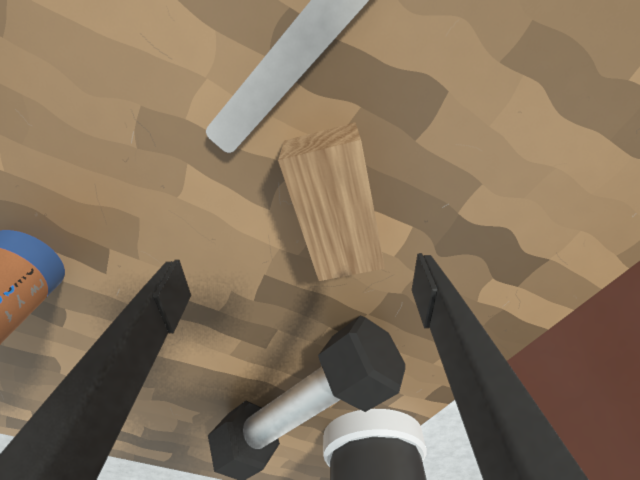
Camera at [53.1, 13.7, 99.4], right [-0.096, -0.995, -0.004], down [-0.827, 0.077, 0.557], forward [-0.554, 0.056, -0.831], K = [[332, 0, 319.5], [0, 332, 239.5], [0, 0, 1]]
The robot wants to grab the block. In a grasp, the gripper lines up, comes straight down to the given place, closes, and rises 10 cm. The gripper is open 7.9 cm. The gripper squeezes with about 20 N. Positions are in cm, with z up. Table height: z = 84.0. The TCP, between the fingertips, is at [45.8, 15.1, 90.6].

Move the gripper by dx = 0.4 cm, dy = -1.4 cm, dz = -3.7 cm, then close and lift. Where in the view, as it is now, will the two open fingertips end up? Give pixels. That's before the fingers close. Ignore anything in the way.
[243, 212] and [427, 206]

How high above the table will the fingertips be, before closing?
2.9 cm

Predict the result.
The fingers miss it, and close on air.

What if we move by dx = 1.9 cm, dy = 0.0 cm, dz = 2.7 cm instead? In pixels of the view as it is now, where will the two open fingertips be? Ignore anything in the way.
[126, 291] and [445, 284]

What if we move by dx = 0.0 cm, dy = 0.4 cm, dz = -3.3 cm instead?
[201, 228] and [385, 223]

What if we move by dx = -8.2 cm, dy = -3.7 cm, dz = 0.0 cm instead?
[316, 402] and [482, 400]

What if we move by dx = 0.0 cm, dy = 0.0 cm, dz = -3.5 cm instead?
[213, 225] and [395, 220]

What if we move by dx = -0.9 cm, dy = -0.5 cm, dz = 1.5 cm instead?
[196, 328] and [440, 323]

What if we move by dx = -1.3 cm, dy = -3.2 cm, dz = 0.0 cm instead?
[282, 298] and [501, 293]
